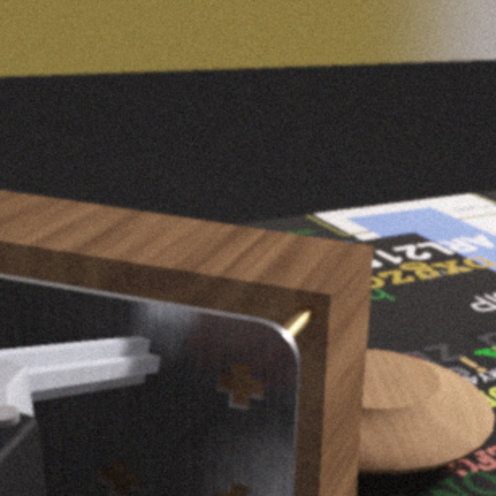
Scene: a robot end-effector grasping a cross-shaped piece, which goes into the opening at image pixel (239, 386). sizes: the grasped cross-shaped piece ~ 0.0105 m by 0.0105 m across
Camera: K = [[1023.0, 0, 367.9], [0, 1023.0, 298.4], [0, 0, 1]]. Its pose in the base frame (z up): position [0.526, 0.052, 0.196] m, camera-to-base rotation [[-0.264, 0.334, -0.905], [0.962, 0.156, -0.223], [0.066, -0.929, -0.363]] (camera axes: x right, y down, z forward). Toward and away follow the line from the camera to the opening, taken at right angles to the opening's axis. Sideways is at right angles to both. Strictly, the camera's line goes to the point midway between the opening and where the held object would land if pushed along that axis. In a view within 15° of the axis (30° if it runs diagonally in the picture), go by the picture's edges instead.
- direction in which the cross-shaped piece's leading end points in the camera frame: [0.39, -0.03, 0.92]
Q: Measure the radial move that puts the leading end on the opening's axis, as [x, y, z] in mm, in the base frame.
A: [0.0, 24.7, -3.3]
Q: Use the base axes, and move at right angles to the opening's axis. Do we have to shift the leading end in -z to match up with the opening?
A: yes
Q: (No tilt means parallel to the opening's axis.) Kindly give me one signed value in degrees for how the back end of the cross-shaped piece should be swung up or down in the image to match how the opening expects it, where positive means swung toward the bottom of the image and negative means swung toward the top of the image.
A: +18°
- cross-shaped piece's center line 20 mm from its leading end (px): (87, 366)
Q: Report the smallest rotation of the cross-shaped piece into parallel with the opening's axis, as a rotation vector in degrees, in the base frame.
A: [0, 17, 10]
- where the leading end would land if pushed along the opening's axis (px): (144, 356)
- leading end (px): (140, 359)
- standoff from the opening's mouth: 2.0 mm
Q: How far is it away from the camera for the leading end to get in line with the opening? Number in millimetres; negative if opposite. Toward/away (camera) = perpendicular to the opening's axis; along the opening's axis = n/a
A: -13.6
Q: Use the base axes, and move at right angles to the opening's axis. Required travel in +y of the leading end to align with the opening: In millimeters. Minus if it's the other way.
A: 24.7
